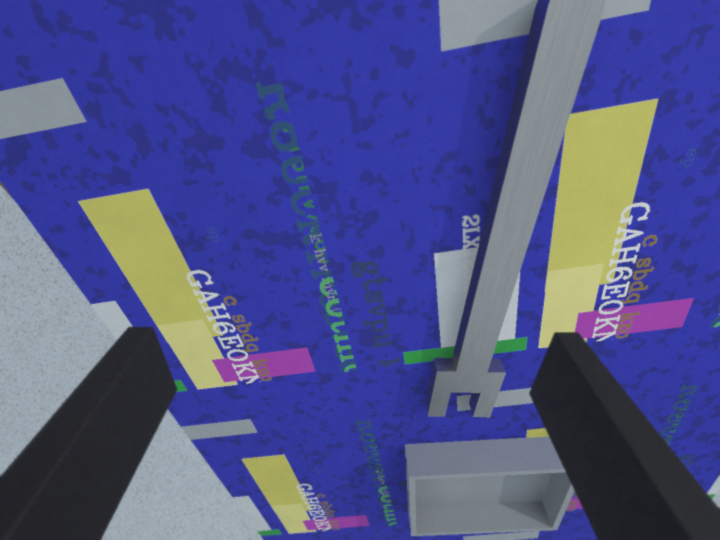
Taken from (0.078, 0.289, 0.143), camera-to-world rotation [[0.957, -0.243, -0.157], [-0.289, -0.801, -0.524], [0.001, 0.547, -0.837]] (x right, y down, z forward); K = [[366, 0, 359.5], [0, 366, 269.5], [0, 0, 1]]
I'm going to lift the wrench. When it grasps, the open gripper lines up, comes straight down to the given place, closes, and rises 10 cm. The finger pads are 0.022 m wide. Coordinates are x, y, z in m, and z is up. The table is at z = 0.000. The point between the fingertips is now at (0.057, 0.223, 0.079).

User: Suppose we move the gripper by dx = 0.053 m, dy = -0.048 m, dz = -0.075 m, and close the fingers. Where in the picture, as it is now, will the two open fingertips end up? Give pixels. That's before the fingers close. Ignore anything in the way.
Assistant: (395, 285) and (593, 288)

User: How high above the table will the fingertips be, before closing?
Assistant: 0.004 m

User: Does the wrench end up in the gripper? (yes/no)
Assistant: yes

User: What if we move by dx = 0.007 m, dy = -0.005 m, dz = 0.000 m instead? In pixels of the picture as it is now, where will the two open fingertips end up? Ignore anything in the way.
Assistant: (200, 367) and (568, 371)

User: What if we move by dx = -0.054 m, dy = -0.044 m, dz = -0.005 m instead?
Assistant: (109, 465) and (378, 467)

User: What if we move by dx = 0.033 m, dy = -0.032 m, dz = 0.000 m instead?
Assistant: (333, 413) and (663, 416)

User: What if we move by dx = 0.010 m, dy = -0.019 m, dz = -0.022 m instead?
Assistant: (256, 342) and (544, 346)

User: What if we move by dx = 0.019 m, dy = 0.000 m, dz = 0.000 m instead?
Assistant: (234, 344) and (620, 349)

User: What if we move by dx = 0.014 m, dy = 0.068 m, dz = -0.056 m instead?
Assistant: (160, 28) and (501, 36)

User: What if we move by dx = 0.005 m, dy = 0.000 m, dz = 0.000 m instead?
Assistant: (185, 356) and (563, 360)
